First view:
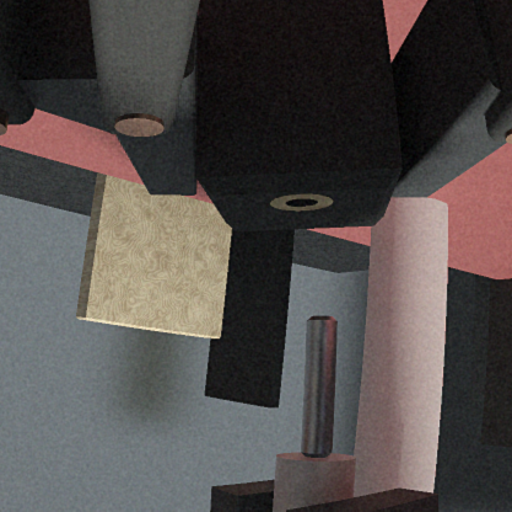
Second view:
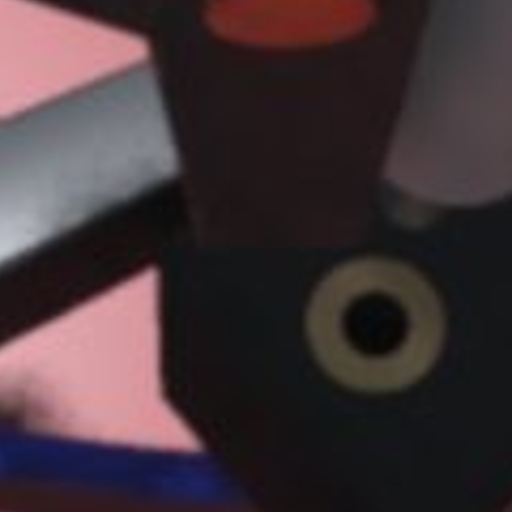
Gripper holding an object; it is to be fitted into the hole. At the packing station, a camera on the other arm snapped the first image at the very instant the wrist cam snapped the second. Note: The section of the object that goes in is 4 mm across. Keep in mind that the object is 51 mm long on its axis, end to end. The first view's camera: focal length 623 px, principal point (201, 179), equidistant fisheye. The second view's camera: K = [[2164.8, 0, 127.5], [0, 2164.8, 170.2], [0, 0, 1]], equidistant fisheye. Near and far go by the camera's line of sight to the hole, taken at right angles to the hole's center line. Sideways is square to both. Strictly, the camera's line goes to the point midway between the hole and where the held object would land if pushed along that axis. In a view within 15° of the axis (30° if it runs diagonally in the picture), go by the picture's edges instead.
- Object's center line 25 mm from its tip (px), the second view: (477, 50)
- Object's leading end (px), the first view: (322, 316)
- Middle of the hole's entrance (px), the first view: (301, 202)
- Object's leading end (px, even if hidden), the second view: (413, 194)
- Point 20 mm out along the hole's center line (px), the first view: (304, 359)
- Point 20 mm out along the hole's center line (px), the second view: (410, 229)
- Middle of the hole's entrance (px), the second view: (375, 324)
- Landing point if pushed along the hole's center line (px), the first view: (318, 207)
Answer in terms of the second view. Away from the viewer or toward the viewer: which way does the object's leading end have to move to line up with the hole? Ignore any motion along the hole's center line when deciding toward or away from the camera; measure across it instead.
Toward
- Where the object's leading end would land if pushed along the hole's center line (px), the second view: (388, 266)
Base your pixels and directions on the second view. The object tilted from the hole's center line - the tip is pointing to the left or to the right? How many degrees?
Left, 1°
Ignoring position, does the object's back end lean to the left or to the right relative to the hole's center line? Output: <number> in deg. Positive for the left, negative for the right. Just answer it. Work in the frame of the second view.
-1
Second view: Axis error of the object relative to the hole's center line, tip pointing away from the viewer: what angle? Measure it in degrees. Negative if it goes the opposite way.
3
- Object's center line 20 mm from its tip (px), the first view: (315, 471)
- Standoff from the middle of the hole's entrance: 14 mm
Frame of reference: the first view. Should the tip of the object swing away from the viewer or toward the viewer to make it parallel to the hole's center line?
Toward
